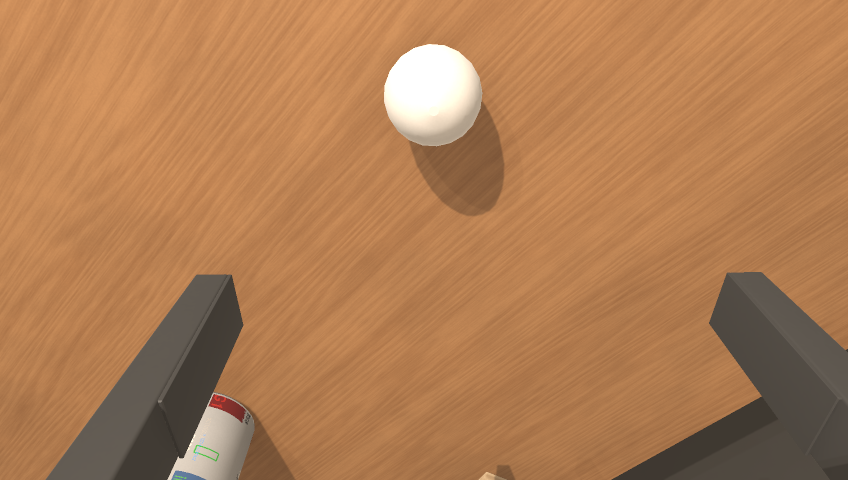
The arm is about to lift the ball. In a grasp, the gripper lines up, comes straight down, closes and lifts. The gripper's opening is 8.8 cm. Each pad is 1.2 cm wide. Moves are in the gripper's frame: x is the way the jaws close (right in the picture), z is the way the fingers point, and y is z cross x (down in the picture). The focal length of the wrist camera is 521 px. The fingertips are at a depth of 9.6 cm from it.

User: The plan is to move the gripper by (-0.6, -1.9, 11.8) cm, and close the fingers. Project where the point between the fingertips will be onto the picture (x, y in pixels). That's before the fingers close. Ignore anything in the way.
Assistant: (432, 58)

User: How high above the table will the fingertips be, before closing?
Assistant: 2.8 cm

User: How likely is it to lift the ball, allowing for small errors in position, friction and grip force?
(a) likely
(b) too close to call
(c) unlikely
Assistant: c

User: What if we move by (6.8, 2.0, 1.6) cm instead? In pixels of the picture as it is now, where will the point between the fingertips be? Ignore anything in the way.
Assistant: (762, 325)

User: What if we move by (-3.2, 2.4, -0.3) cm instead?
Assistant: (314, 404)

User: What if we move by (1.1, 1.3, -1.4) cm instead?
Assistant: (546, 407)
